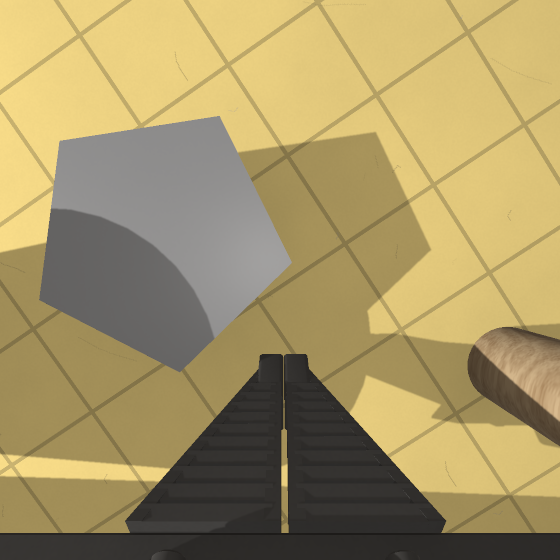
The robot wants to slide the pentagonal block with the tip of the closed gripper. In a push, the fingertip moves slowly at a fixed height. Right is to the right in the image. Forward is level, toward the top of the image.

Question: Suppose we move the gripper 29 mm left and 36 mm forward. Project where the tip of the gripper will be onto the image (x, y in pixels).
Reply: (187, 253)

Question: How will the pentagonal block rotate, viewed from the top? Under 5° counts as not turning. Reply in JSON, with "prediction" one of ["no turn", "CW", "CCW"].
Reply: {"prediction": "no turn"}

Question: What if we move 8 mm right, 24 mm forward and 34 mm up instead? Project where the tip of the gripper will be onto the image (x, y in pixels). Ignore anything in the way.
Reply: (327, 310)
